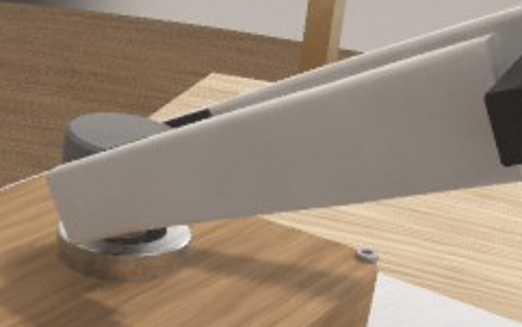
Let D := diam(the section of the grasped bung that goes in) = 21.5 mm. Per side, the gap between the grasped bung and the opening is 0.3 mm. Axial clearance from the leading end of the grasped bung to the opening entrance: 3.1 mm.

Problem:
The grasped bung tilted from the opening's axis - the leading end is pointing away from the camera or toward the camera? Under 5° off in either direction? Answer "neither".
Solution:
neither

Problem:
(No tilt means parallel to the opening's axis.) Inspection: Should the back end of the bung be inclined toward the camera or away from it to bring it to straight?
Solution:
The back end should be inclined 3° away from the camera.

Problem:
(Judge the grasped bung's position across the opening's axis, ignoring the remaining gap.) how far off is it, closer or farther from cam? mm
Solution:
closer, 5 mm

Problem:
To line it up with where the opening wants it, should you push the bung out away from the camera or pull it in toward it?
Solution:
Push out

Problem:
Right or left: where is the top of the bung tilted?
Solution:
right

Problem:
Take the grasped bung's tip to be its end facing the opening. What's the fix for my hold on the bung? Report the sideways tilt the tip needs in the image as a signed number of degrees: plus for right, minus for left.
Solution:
5°
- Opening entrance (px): [124, 227]
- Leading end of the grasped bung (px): [112, 223]
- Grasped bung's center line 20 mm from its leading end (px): [125, 149]
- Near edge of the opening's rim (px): [123, 244]
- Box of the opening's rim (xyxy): [81, 211, 167, 244]
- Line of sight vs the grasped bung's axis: 65°
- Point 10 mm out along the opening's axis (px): [127, 190]
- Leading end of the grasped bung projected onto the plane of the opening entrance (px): [112, 234]
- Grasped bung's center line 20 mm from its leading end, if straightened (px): [118, 146]
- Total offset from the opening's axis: 6 mm
